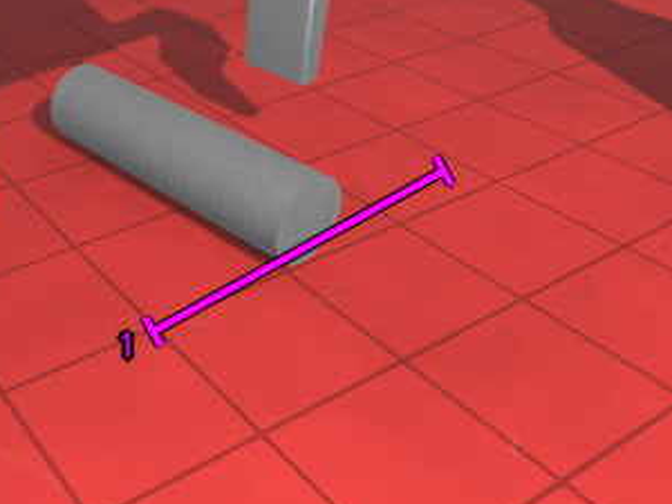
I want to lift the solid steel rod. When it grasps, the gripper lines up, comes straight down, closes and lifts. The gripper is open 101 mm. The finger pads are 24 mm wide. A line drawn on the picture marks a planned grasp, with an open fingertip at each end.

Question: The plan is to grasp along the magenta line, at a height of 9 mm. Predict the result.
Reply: It's held firmly, and lifts cleanly.
